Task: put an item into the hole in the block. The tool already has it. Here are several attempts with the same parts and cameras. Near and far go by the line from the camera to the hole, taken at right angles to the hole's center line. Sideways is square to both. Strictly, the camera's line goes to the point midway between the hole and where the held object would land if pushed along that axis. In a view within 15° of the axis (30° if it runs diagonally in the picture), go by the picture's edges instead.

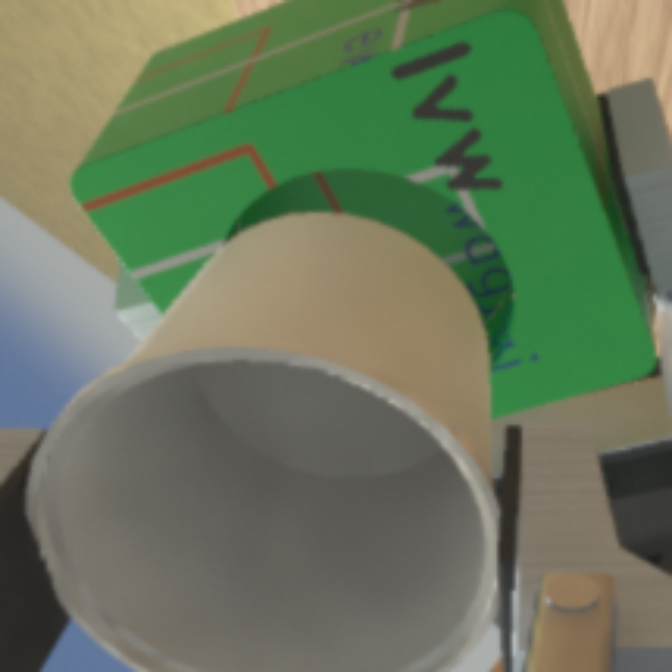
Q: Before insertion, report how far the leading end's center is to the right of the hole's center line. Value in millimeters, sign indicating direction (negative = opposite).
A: -2.7
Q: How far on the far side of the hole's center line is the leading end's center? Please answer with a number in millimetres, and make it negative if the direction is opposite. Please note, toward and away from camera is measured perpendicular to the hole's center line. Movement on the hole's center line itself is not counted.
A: -6.5
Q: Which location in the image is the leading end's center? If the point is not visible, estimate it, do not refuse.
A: (338, 357)
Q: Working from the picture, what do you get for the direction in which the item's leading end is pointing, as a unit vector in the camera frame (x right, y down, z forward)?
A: [-0.01, -0.57, 0.82]

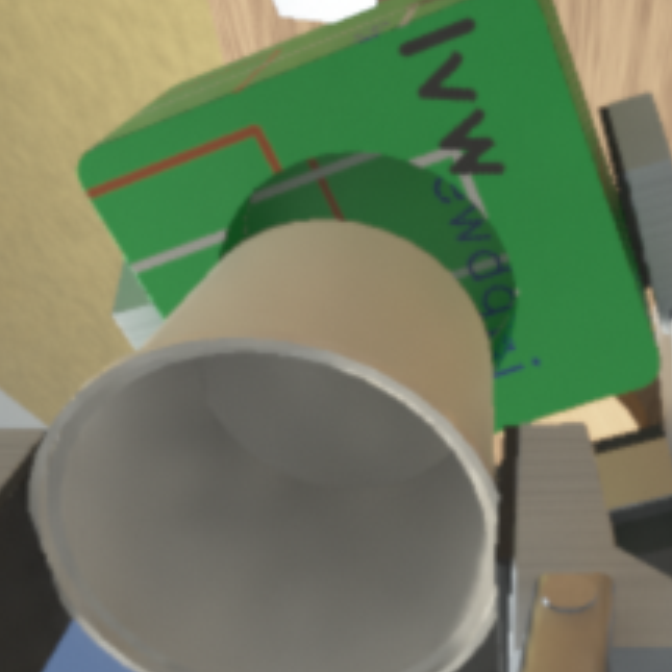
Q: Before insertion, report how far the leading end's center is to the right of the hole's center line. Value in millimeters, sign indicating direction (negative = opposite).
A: -0.5
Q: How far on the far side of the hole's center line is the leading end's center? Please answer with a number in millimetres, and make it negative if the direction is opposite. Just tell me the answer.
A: +0.4
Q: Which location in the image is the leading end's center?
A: (341, 365)
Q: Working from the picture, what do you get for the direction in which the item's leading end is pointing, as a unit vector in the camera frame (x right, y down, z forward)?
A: [-0.01, -0.54, 0.84]
